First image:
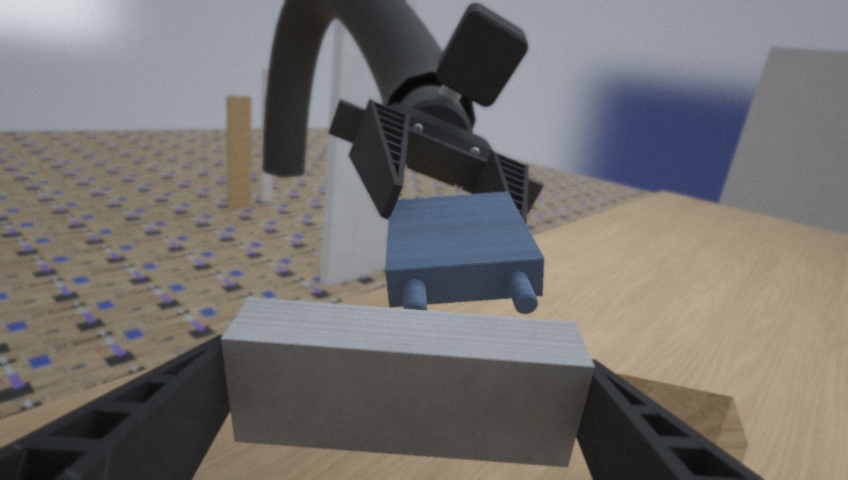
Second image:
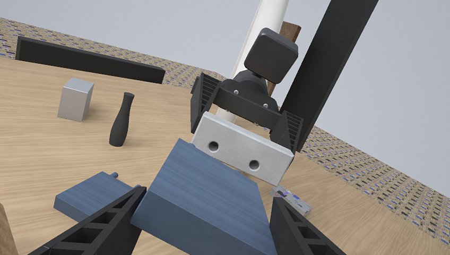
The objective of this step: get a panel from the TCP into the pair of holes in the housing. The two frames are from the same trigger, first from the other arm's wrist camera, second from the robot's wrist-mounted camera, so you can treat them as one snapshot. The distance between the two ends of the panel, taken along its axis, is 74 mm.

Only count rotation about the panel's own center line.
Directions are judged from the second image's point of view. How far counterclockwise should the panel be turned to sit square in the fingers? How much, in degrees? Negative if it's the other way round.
27
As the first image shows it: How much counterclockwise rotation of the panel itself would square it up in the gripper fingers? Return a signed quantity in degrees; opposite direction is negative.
-27
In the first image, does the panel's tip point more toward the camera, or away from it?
Toward
